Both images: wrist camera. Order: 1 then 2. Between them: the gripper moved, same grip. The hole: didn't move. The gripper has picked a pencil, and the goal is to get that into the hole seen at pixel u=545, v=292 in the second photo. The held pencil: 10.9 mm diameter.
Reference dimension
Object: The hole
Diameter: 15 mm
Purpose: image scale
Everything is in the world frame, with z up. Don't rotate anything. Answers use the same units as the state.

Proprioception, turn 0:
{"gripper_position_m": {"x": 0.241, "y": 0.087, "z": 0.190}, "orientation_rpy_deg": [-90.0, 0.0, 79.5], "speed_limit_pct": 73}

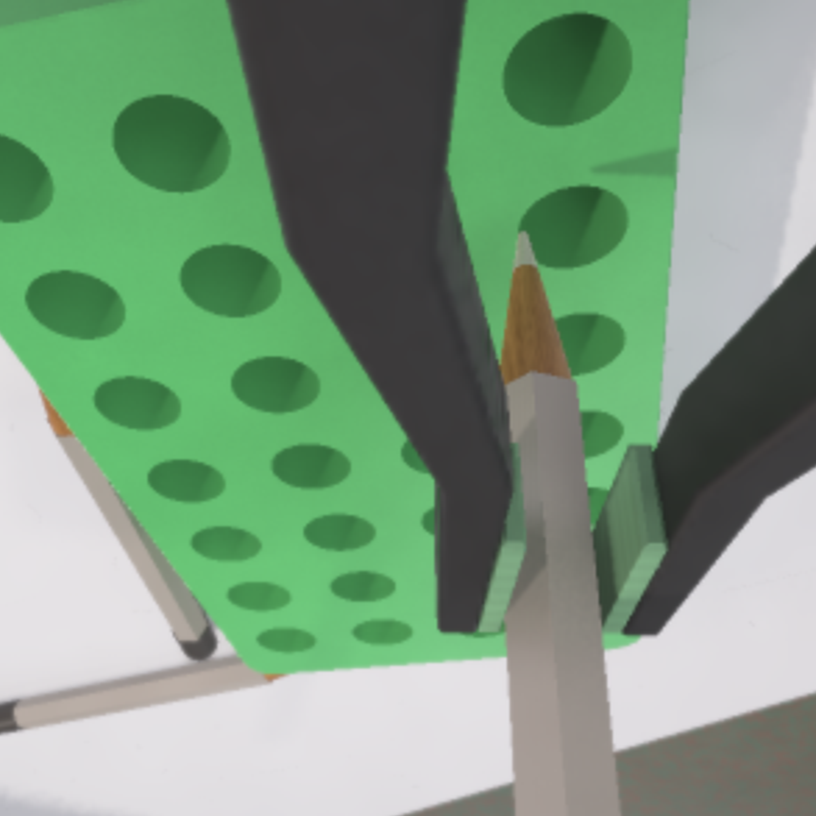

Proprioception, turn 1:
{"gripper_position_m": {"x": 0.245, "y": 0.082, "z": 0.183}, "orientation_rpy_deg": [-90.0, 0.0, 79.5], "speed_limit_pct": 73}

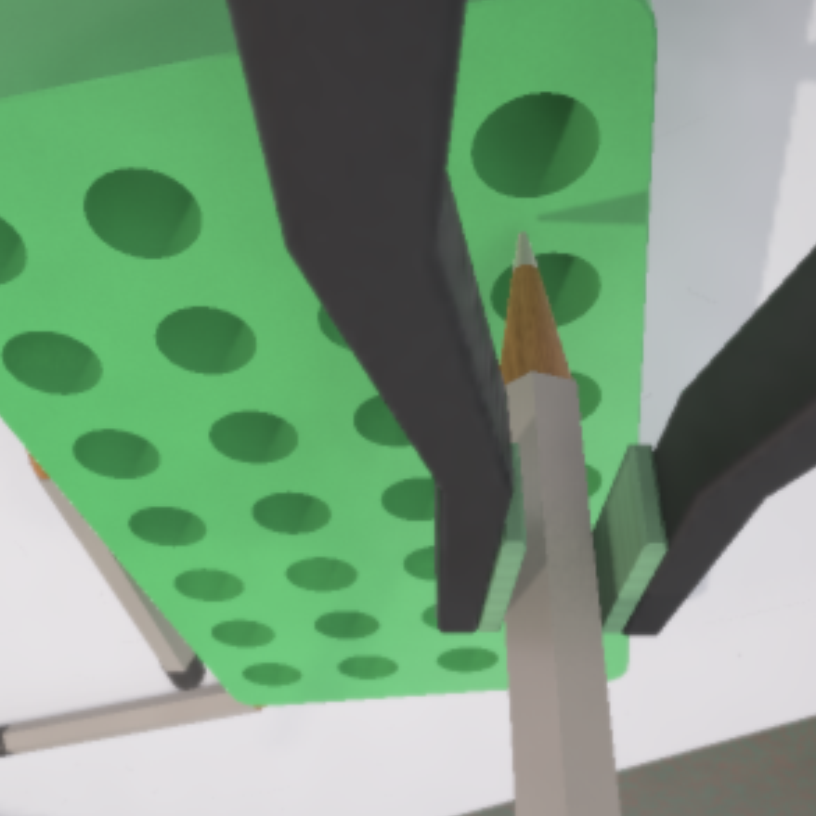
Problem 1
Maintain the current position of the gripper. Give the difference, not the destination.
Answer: {"x": 0.000, "y": 0.000, "z": 0.000}
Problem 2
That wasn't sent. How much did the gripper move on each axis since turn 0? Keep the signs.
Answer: {"x": 0.004, "y": -0.005, "z": -0.007}
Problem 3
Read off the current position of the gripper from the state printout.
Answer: {"x": 0.245, "y": 0.082, "z": 0.183}
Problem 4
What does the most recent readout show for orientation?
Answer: [-90.0, 0.0, 79.5]
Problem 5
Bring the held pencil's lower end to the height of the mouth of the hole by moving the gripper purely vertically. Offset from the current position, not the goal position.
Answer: {"x": 0.000, "y": 0.000, "z": -0.003}
